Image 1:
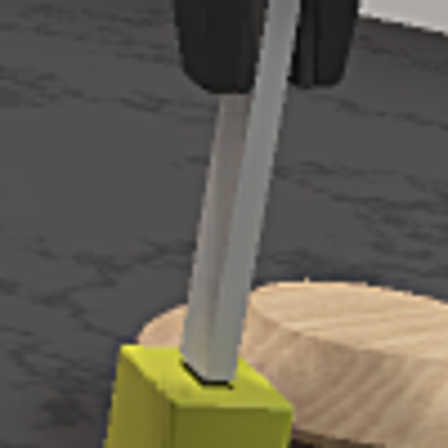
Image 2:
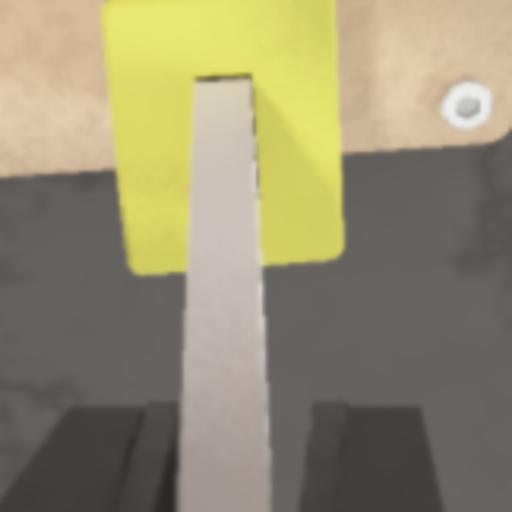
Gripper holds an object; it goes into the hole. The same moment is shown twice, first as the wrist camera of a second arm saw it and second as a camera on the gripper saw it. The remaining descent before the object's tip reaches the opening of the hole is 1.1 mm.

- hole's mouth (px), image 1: (205, 374)
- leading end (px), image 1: (206, 367)
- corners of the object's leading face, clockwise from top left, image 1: (178, 353), (207, 354), (234, 380), (204, 379)
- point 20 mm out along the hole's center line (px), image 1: (229, 232)
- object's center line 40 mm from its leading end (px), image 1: (256, 74)
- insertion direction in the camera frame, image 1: [-0.13, 0.92, 0.36]
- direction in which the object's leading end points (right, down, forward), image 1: [-0.13, 0.92, 0.36]
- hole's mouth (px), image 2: (227, 138)
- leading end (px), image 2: (226, 144)
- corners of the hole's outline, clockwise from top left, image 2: (194, 76), (252, 72), (260, 198), (204, 202)
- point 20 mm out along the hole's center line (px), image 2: (228, 281)
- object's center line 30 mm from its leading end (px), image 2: (228, 387)
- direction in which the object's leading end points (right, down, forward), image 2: [-0.15, -0.39, 0.91]
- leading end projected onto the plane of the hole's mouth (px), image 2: (226, 138)
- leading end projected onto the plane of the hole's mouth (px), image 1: (204, 374)
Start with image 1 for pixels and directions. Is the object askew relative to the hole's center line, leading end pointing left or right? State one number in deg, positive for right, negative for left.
0
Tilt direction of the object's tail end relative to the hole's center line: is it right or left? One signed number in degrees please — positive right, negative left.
0
